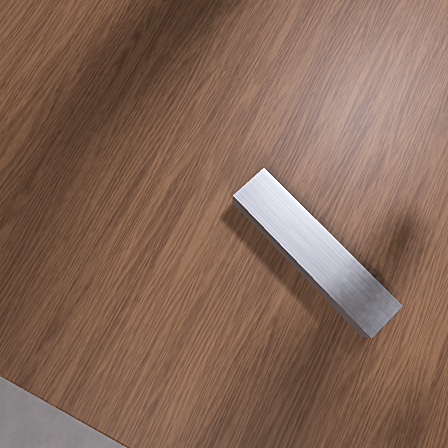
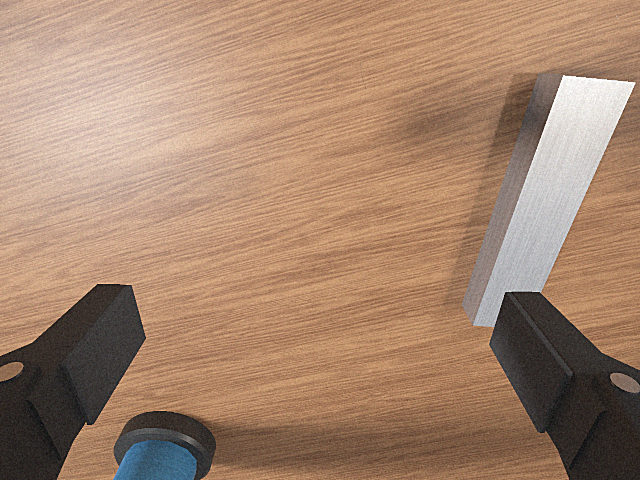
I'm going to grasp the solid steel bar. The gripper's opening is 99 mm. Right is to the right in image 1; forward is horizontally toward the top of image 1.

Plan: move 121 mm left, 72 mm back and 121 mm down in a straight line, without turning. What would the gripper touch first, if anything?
Nothing
